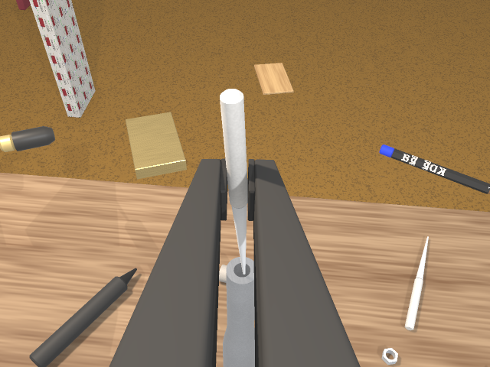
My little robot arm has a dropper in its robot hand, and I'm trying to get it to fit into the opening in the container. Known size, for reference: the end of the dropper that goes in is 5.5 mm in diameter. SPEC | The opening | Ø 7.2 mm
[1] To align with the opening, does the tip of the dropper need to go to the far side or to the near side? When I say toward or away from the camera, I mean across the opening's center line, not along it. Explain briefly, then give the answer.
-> Tip at (244, 273), opening at (242, 270)
Gap along the axis ≈ 2.0 mm
Pushed straight in, it lands at (243, 276)
Its miss has a component of 5.9 px to the near side
Scale that way ≈ 2.02 px/mm
Offset = 5.9 / 2.02 = 2.9 mm
Final answer: Far side
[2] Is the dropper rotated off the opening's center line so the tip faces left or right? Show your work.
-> Tip at (244, 273)
50 mm back along its center line: (238, 197)
If it were straight, that would be at (246, 193)
The difference has a component of 7.9 px left
At about 2.94 px/mm, that's 7.9 / 2.94 = 2.7 mm
Its rear end leans asin(2.7 / 50) = 3° that way, so its tip points right
Final answer: Right
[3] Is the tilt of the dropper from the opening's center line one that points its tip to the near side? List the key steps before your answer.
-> Tip at (244, 273)
50 mm back along its center line: (238, 197)
If it were straight, that would be at (246, 193)
The difference has a component of 3.6 px to the near side
At about 2.18 px/mm, that's 3.6 / 2.18 = 1.7 mm
Its rear end leans asin(1.7 / 50) = 2° that way, so its tip points to the far side
Final answer: No
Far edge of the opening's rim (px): (242, 262)
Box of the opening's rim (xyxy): [233, 262, 250, 277]
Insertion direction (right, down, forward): [-0.02, 0.69, 0.72]
